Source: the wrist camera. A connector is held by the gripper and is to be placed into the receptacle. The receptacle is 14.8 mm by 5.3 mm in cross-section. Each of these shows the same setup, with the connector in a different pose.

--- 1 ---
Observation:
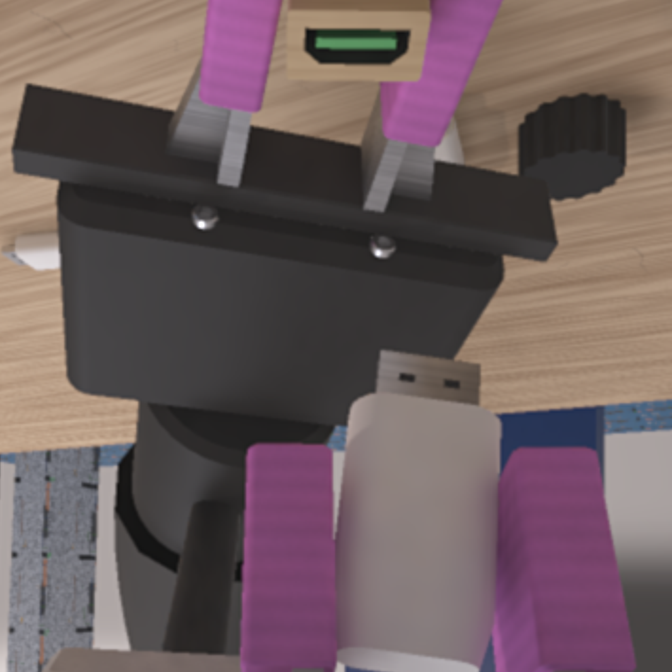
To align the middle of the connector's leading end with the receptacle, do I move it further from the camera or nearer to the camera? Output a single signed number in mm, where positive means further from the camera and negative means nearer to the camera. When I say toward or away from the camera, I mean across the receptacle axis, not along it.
-20.7
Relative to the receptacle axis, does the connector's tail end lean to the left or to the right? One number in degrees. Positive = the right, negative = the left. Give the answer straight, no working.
-7
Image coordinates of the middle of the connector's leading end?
(427,365)
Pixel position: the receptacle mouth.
(356,47)

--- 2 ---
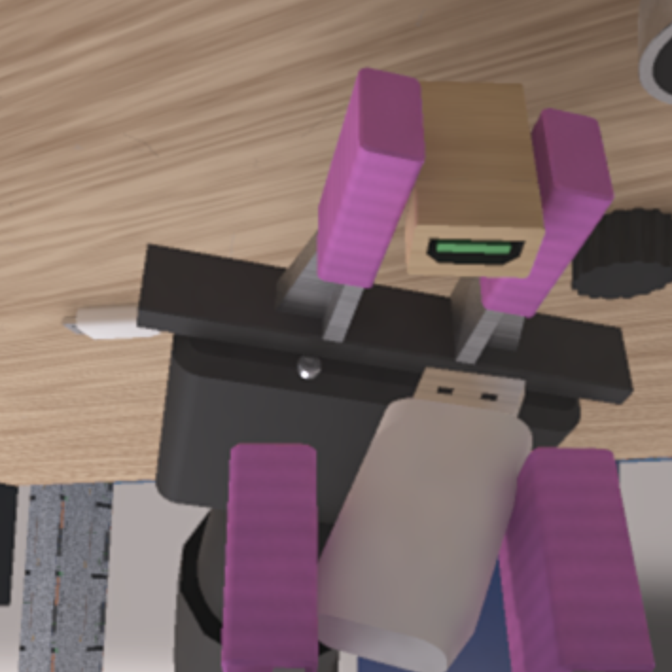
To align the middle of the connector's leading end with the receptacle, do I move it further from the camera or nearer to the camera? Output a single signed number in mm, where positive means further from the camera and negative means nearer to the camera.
-0.5
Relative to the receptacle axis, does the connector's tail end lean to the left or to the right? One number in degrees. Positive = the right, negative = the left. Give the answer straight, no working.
-18
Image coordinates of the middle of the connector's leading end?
(475,384)
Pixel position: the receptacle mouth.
(473,252)

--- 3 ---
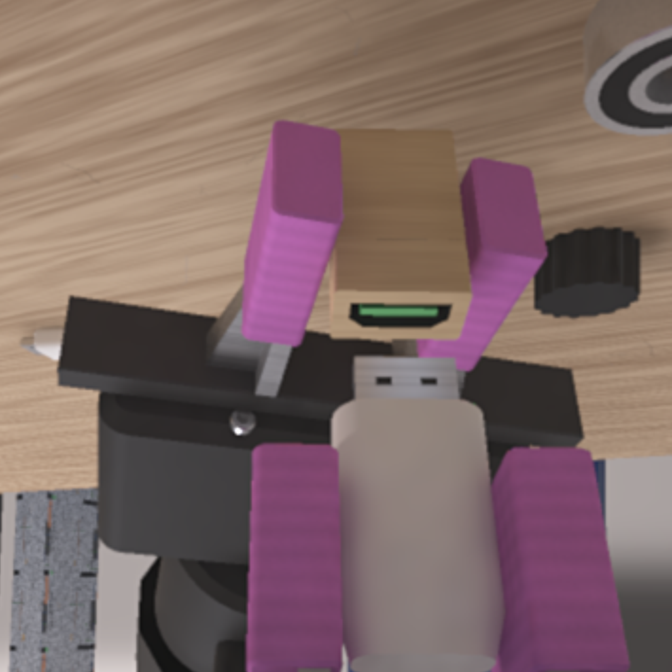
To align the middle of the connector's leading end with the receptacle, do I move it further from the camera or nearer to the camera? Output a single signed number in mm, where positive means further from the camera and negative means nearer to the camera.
0.0
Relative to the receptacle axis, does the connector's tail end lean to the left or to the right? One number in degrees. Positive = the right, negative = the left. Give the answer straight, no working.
0
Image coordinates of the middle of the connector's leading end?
(402,366)
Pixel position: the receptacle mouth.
(399,316)

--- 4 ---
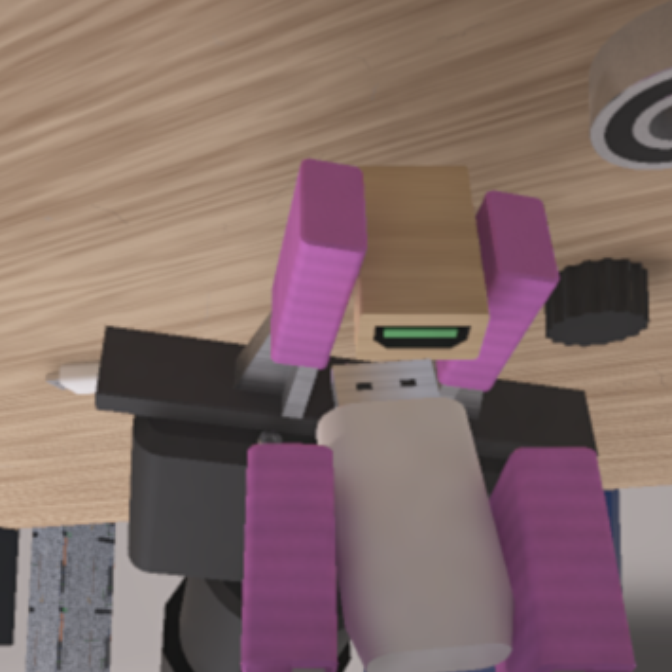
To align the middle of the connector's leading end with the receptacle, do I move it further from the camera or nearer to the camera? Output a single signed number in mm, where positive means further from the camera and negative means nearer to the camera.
6.9
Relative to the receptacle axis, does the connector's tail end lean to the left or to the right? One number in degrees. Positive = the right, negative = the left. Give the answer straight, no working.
6
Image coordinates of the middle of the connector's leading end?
(379,371)
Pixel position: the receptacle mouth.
(420,337)

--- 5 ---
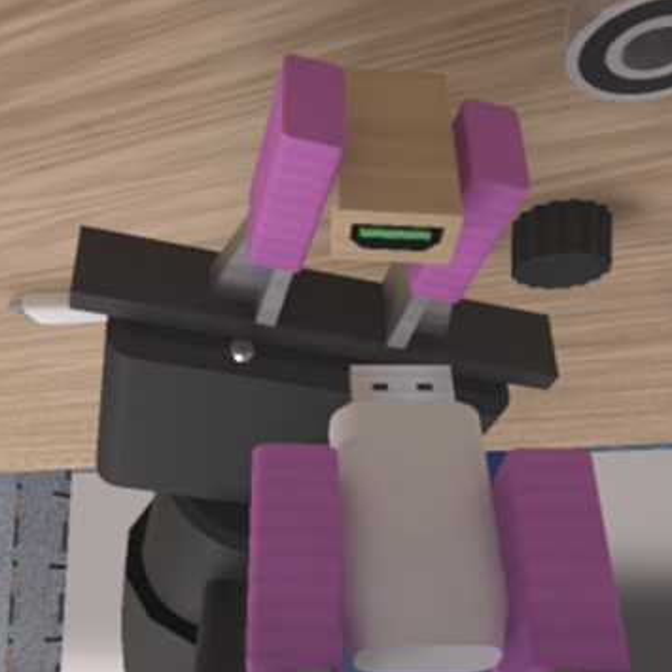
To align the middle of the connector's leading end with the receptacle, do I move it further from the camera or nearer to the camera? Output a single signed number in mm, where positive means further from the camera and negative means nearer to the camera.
1.3
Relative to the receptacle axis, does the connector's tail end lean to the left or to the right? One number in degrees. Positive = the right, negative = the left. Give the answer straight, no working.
2
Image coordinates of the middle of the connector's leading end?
(397,374)
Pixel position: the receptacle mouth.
(395,237)

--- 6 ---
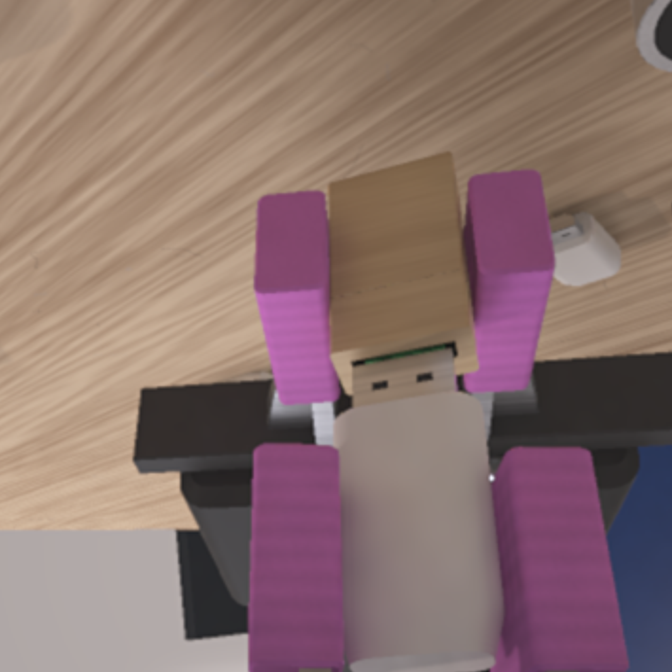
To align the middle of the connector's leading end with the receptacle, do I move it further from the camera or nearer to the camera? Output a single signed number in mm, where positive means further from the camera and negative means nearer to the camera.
-0.1
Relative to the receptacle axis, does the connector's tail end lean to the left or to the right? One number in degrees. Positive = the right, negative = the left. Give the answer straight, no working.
0
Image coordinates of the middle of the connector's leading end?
(403,366)
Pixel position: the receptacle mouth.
(405,362)
